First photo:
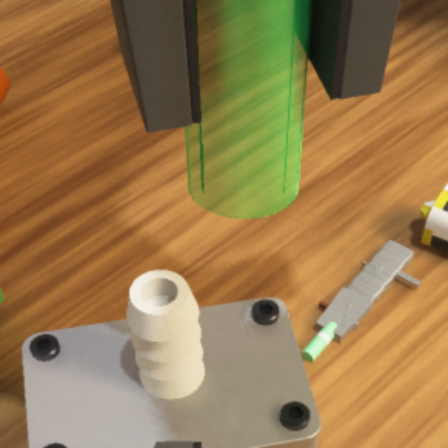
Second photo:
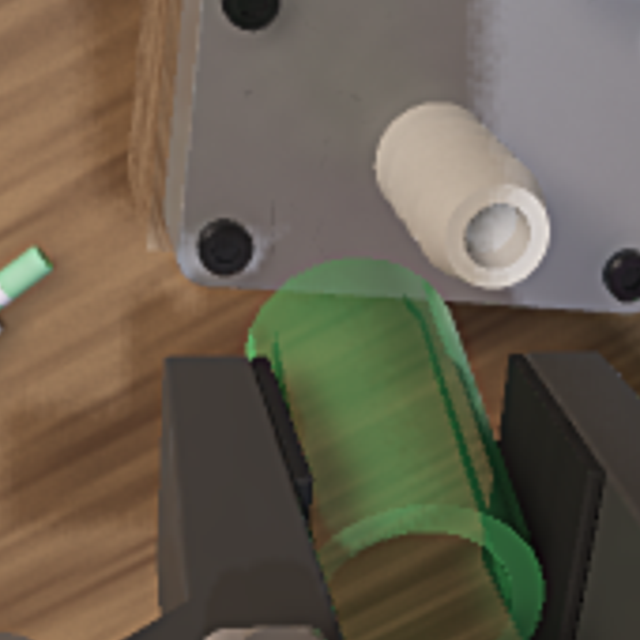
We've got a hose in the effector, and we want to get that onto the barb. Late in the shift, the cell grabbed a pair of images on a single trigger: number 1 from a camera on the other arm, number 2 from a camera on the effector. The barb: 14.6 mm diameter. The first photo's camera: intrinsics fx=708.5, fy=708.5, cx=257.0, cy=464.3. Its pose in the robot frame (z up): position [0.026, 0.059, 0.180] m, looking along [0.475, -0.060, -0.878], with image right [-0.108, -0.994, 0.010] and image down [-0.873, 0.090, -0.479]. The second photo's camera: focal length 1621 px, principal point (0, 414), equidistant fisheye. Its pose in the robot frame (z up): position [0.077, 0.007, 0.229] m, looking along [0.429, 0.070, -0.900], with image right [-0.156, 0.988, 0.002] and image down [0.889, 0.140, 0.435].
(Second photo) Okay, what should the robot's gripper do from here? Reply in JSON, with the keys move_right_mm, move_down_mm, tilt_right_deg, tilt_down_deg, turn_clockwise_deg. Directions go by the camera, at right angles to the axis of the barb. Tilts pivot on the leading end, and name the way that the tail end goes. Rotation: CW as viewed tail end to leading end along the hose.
{"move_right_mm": 18.4, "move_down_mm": -6.0, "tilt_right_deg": 3, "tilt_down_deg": -8, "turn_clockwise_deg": 0}
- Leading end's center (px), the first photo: (243, 187)
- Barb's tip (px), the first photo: (159, 291)
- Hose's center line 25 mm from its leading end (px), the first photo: (244, 37)
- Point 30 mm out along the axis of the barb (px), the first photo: (137, 158)
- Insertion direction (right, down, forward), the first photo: [-0.01, 0.48, 0.88]
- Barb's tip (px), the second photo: (497, 236)
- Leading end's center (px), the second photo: (351, 349)
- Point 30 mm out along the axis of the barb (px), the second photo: (592, 353)
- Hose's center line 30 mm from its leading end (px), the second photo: (400, 547)
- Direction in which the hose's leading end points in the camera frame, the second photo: [0.05, -0.55, 0.83]
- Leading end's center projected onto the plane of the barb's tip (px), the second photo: (320, 288)
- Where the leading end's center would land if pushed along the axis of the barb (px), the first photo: (243, 252)
